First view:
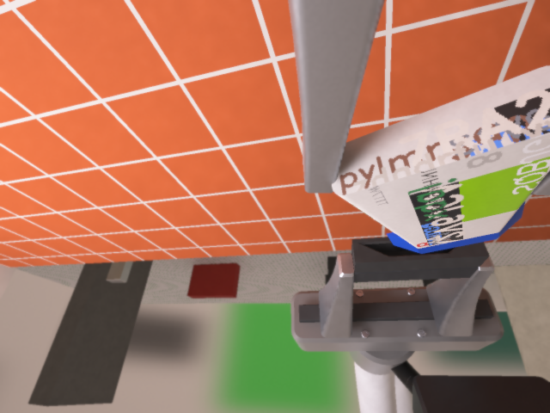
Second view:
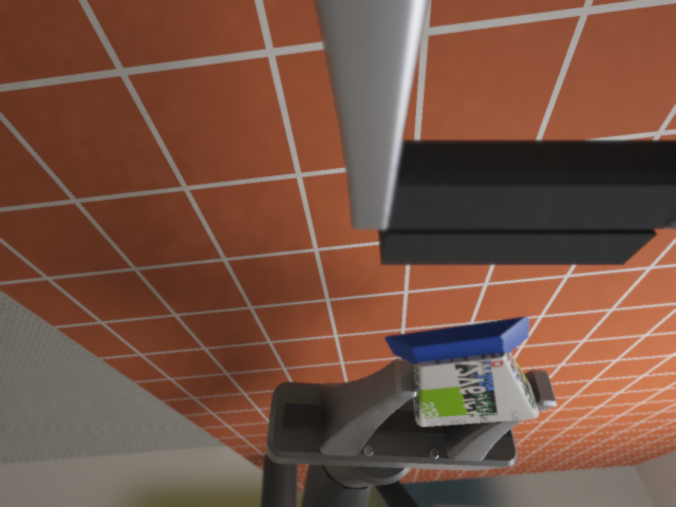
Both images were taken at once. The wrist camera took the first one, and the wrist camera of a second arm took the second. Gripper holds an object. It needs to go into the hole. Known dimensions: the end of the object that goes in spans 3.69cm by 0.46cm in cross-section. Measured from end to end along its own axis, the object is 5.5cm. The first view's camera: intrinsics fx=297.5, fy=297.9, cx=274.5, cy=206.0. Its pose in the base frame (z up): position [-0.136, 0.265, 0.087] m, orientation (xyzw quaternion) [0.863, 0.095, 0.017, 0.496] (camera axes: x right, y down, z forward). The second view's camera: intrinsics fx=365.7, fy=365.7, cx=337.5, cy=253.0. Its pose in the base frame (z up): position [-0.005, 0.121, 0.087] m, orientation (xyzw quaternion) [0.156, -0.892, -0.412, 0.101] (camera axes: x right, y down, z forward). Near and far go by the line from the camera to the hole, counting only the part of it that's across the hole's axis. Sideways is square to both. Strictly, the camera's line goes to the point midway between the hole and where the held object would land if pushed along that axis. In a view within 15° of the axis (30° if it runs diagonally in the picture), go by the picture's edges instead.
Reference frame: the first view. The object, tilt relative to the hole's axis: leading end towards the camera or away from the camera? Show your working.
Leading end at (454, 240)
50 mm back along its center line: (438, 151)
If it were straight, that would be at (534, 114)
The difference has a component of 48.3 px towards the camera
At about 3.67 px/mm, that's 48.3 / 3.67 = 13.2 mm
Its tail end leans asin(13.2 / 50) = 15° that way, so its leading end points away from the camera
Answer: away
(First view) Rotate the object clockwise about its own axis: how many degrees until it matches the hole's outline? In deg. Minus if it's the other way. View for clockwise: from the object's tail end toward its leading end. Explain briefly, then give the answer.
Across its leading end, its midline runs from (400, 251) to (517, 227)
Matched to the hole, that would run from (400, 250) to (518, 228)
So it's rolled about 1° counterclockwise
Answer: 1
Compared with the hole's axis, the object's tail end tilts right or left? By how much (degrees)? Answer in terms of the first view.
left, 14°
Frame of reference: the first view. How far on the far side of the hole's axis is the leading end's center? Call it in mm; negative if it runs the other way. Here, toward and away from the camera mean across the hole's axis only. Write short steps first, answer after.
The first view: leading end at (454, 240), hole at (416, 247)
The second view: leading end at (453, 334), hole at (495, 243)
Let g be the gap along the axis, d the offset away from the first view's camera, and s the offset to the right in the first view
s ≈ 9.9 mm
In the first view it looks 6.5 mm out along the axis: 0.5 g + 0.87 d - 0.06 s = 6.5
In the second view it looks 24.8 mm out along the axis: 0.69 g - 0.24 d + 0.69 s = 24.8
Solving: g = 24.1 mm, d = -5.7 mm
Answer: -5.7
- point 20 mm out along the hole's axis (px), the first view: (427, 221)
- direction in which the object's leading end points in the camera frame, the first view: [0.51, 0.44, 0.74]
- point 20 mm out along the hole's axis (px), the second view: (468, 290)
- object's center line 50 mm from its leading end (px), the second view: (470, 399)
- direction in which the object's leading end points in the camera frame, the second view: [-0.34, -0.61, -0.71]
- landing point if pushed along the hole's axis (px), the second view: (484, 284)
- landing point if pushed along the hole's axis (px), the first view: (436, 270)
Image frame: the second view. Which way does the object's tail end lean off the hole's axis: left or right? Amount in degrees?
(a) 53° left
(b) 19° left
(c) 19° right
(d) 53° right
c
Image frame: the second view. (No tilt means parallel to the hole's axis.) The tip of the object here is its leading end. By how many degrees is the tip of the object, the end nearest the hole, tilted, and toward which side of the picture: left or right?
19° to the left
